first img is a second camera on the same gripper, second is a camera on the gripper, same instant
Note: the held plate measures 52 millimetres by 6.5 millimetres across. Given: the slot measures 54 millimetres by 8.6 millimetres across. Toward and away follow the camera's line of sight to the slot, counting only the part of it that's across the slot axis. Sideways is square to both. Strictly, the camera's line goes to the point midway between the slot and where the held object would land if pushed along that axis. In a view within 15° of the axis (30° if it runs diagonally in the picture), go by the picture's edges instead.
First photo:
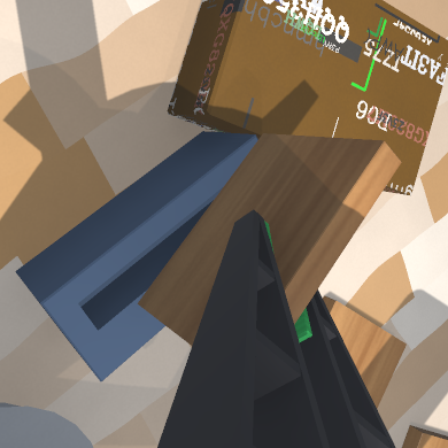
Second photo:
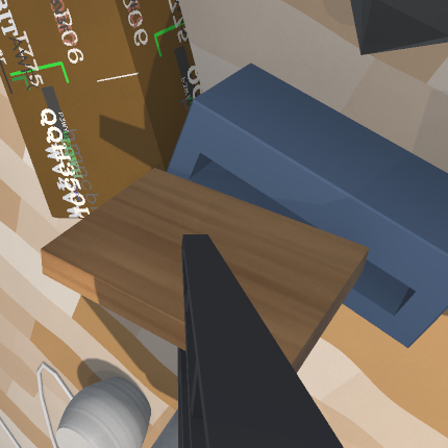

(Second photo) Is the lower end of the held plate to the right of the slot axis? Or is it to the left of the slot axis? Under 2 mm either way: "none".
left
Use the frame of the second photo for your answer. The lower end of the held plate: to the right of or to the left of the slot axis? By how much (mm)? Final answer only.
9.0 mm left
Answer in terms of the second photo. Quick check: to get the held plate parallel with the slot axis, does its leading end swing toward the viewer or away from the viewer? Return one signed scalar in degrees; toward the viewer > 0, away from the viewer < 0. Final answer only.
0
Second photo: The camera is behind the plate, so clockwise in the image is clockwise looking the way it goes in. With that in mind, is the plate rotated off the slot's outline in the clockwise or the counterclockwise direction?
It's rotated off in the counterclockwise direction.
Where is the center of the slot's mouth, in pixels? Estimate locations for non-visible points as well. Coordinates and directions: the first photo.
(177, 244)
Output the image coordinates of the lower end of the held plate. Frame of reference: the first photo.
(211, 222)
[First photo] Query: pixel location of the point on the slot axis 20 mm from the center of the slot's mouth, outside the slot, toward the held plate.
(218, 263)
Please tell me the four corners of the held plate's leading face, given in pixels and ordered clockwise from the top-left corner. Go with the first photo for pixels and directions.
(262, 133), (278, 149), (156, 318), (136, 303)
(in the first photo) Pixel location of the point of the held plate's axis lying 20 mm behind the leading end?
(256, 238)
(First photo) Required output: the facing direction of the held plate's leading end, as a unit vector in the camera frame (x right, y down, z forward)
[-0.46, -0.09, 0.89]
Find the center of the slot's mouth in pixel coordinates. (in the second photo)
(292, 230)
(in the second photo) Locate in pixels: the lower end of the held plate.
(249, 215)
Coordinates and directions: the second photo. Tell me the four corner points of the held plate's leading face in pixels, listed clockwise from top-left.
(154, 167), (369, 247), (362, 272), (153, 189)
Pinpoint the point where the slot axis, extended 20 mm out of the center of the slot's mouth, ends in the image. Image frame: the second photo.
(251, 276)
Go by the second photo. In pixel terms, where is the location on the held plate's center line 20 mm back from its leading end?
(205, 259)
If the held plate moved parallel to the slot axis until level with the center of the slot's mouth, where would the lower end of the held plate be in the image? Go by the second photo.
(256, 208)
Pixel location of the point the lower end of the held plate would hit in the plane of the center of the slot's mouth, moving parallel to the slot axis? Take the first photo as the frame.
(204, 220)
